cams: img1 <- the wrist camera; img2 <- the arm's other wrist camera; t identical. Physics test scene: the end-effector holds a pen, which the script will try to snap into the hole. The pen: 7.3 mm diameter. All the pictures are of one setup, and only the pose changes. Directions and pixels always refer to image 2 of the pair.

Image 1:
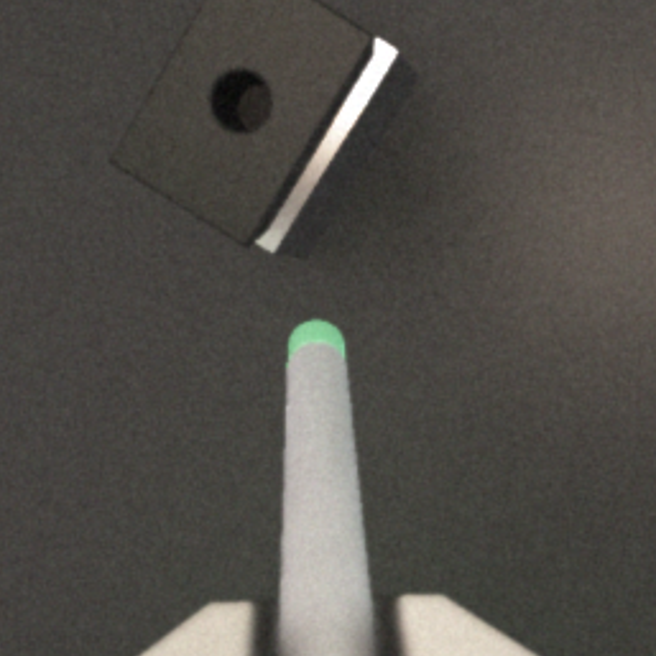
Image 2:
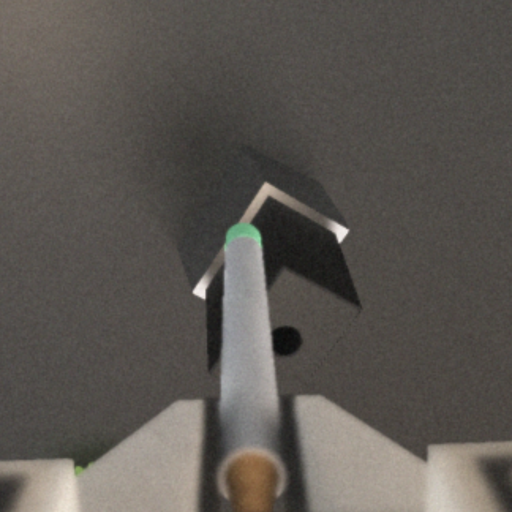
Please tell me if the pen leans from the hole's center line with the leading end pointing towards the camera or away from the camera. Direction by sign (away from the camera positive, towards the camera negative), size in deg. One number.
+8.3
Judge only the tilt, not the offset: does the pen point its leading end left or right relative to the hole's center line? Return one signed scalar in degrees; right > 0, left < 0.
+1.1
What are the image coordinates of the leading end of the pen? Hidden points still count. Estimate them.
(243, 238)

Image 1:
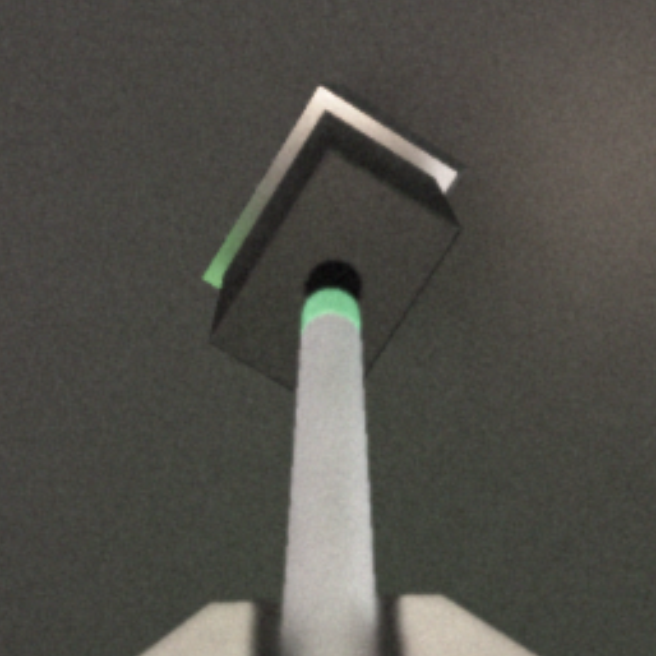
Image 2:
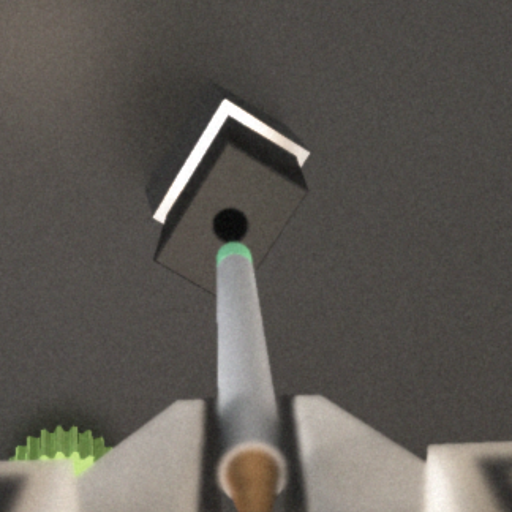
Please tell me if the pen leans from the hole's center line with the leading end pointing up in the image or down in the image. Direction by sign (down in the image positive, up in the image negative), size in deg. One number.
+2.8
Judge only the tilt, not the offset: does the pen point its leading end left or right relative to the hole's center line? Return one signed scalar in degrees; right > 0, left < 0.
-1.2
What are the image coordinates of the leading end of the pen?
(234, 257)

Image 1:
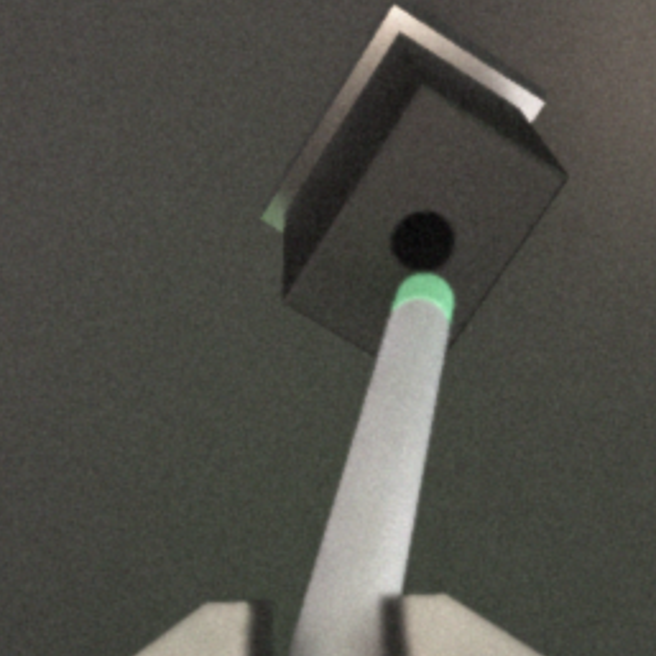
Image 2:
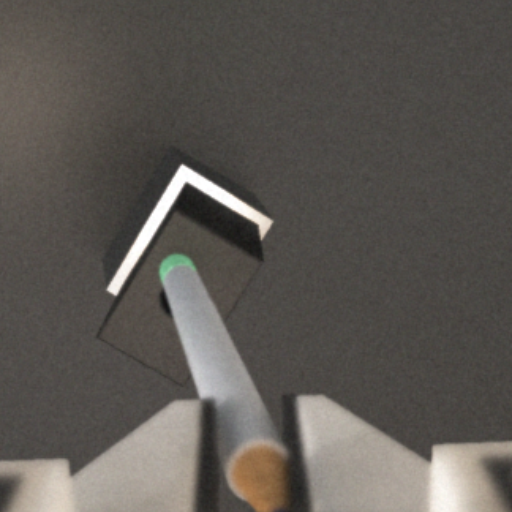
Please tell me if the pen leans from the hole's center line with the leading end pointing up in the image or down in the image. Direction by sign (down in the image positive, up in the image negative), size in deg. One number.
0.0
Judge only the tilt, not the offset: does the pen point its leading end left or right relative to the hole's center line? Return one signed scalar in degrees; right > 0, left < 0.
-8.8
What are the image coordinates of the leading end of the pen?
(176, 270)
